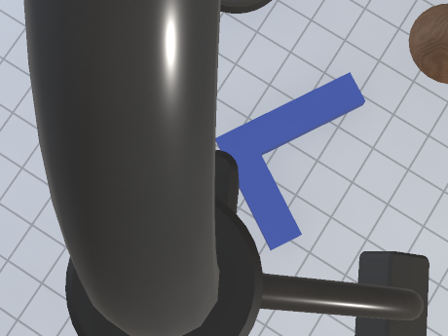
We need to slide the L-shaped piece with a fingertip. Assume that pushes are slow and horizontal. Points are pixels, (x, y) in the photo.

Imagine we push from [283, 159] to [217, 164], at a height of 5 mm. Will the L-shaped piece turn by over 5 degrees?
Yes.
